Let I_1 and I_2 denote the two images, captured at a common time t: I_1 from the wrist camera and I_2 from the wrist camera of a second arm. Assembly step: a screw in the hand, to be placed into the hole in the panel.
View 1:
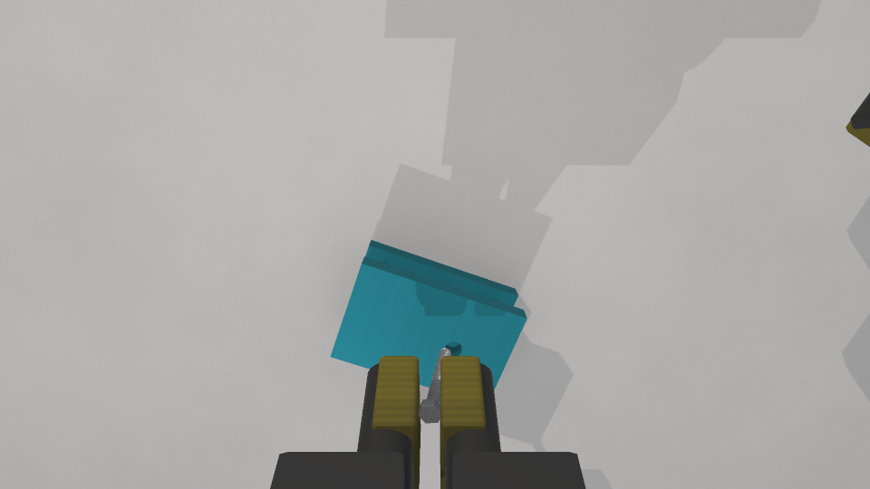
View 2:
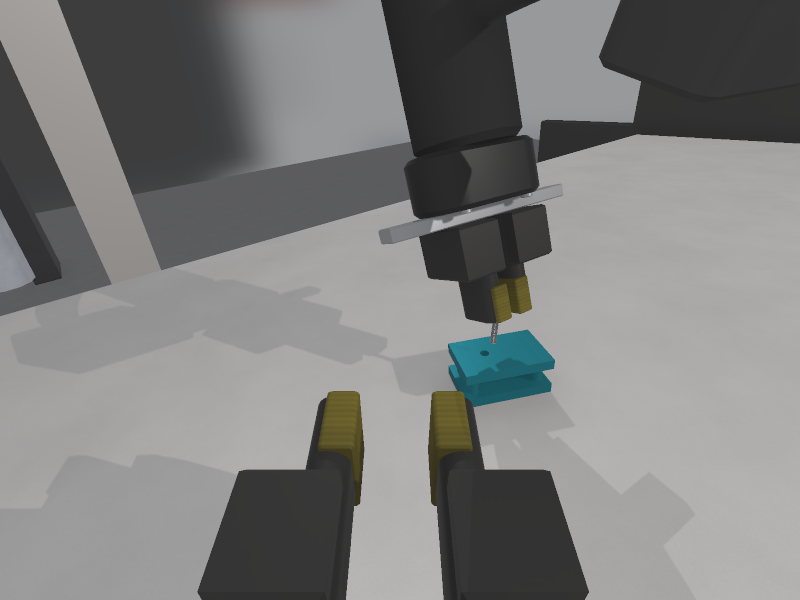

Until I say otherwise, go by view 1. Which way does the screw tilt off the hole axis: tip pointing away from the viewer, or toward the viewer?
Toward

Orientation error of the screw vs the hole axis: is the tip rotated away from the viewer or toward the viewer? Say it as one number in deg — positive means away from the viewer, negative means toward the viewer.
-4

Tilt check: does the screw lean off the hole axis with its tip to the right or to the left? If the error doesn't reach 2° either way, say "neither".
Right

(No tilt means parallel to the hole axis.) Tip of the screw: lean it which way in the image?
Left

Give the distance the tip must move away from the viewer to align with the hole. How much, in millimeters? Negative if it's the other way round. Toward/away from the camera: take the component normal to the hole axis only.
3.3

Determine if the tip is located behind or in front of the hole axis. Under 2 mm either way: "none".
In front

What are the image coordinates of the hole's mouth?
(453, 349)

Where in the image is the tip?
(445, 352)

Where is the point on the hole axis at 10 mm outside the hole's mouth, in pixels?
(454, 370)

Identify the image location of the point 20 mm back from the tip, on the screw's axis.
(431, 406)

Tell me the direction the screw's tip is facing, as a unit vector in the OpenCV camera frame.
[0.17, -0.37, 0.91]

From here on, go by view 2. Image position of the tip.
(492, 342)

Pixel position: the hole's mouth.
(484, 353)

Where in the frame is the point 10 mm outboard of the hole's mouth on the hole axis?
(485, 336)

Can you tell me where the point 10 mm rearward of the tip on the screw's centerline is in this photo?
(495, 323)

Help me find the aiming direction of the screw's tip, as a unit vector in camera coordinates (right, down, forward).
[-0.04, 0.94, 0.35]

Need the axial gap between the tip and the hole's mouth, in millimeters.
7.3 mm

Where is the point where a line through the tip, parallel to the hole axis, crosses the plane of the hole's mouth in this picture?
(492, 354)

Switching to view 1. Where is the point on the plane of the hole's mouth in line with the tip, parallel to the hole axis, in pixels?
(445, 338)
